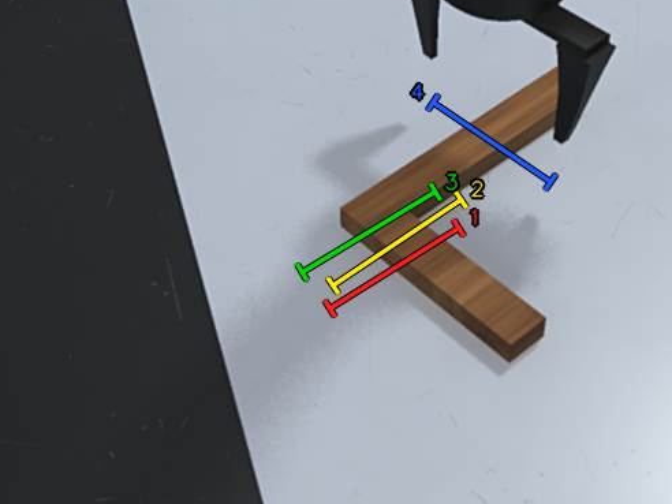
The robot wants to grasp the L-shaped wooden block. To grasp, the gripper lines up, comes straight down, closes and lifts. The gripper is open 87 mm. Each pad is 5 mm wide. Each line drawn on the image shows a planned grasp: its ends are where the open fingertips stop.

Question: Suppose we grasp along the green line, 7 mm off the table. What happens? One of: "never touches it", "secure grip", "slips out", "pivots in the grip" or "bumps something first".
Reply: bumps something first
